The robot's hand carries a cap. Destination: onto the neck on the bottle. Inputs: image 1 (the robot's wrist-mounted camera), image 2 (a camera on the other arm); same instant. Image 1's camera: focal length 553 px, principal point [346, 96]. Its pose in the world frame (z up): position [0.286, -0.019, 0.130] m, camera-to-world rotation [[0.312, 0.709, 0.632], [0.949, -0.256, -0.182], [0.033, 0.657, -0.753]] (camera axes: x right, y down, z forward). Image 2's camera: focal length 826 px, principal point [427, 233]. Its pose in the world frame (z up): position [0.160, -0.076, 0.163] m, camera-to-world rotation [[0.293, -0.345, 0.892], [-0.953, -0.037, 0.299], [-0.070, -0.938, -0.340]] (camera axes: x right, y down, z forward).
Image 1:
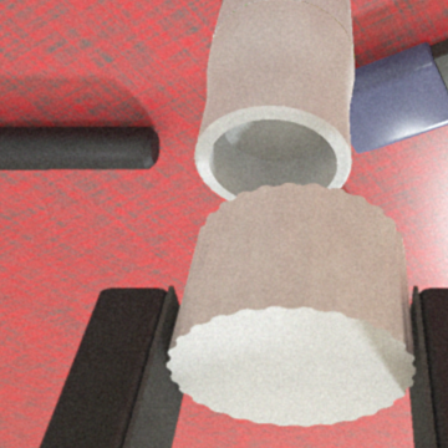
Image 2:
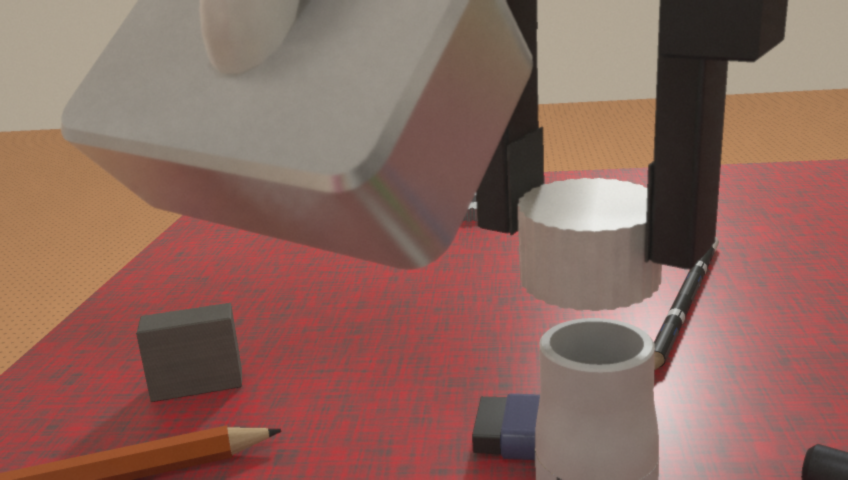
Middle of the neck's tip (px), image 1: [273, 165]
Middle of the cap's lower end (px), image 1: [301, 253]
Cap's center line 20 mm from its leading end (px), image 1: [293, 364]
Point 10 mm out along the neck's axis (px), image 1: [270, 208]
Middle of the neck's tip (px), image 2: [596, 341]
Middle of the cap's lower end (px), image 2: [589, 277]
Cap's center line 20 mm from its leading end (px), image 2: [590, 208]
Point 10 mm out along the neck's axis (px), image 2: [596, 307]
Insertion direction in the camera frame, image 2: [0.07, 0.94, 0.34]
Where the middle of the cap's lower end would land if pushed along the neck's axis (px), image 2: [589, 326]
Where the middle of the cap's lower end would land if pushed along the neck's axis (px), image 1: [303, 190]
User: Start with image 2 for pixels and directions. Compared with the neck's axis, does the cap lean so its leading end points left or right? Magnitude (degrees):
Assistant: Left, 1 degree
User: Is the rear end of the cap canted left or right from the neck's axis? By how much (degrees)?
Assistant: Right, 1 degree
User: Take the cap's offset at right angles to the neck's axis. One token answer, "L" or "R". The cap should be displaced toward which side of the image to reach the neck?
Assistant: R
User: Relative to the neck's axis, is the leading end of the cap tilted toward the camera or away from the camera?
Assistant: Away
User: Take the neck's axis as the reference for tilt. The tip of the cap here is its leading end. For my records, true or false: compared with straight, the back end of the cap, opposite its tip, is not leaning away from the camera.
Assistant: True
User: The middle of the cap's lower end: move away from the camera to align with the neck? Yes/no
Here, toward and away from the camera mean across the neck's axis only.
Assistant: No
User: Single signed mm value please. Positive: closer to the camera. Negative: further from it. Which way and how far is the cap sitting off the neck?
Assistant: -9.1
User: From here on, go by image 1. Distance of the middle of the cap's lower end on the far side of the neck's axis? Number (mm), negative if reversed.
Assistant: 6.9
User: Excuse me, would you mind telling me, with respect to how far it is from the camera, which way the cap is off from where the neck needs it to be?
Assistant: Too far from the camera
